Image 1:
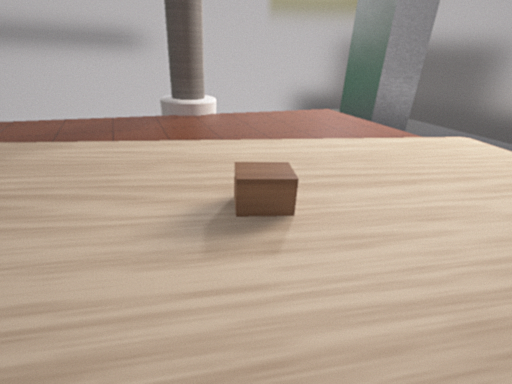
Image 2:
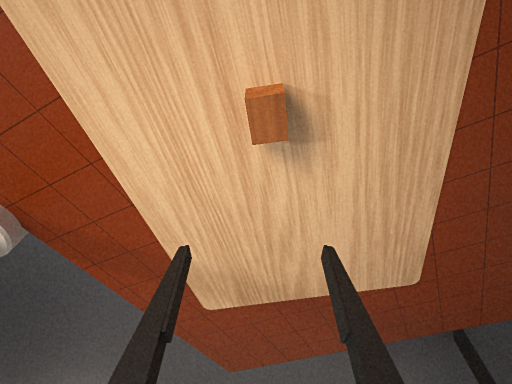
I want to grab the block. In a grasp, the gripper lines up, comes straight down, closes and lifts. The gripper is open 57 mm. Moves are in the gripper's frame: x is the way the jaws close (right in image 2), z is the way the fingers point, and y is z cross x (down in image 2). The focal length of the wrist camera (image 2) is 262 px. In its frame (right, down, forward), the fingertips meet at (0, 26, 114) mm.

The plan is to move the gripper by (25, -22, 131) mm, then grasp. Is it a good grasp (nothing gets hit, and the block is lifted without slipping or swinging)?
No
